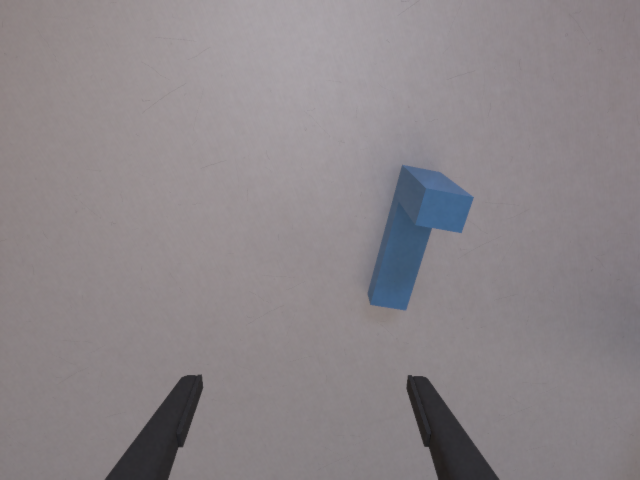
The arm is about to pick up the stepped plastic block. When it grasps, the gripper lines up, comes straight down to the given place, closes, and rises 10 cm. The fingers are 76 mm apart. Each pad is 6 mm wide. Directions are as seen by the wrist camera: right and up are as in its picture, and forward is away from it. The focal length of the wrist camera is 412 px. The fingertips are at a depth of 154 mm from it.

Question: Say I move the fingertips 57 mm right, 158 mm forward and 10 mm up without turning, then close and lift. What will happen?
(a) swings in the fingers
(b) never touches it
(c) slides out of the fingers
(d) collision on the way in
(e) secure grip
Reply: e
